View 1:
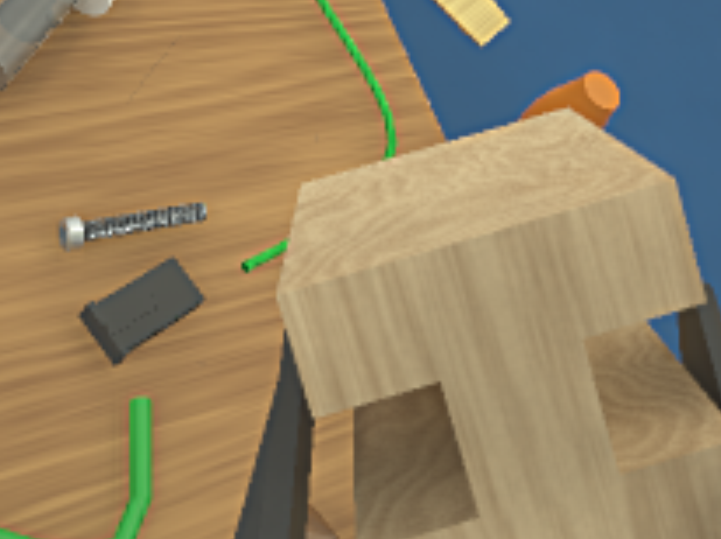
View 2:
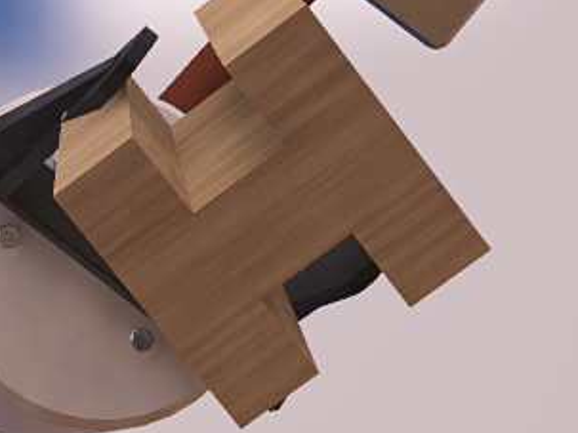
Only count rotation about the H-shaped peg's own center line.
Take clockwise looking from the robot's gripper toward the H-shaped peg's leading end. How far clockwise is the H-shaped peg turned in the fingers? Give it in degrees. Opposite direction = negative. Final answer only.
-14
